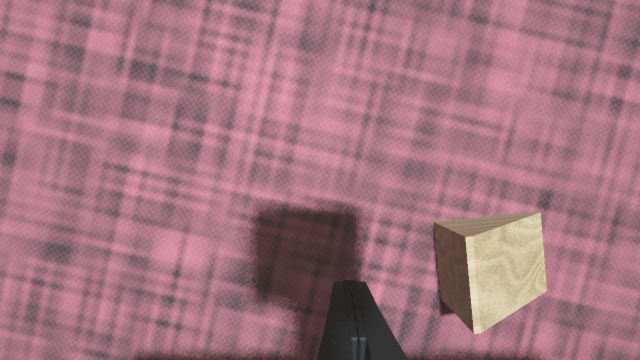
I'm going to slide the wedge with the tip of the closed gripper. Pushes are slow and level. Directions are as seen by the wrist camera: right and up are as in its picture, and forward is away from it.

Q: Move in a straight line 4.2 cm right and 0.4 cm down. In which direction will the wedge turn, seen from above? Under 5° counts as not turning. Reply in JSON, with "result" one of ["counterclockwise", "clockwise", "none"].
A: {"result": "counterclockwise"}

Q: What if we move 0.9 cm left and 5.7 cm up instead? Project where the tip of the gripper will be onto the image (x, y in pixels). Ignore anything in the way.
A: (322, 116)

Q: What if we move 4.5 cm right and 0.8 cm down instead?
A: (485, 314)

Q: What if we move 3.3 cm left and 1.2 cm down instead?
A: (247, 328)
